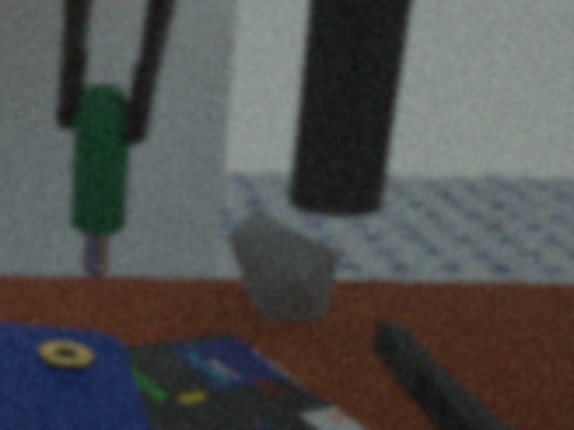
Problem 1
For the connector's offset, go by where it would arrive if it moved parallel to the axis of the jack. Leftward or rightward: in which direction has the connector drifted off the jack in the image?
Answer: Rightward
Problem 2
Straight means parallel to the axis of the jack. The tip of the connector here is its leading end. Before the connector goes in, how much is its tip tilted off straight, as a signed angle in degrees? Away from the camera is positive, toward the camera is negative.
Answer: +8°
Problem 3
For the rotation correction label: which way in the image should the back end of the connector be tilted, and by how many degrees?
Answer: Right, 5°
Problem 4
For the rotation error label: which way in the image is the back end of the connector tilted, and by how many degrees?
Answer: Left, 5°
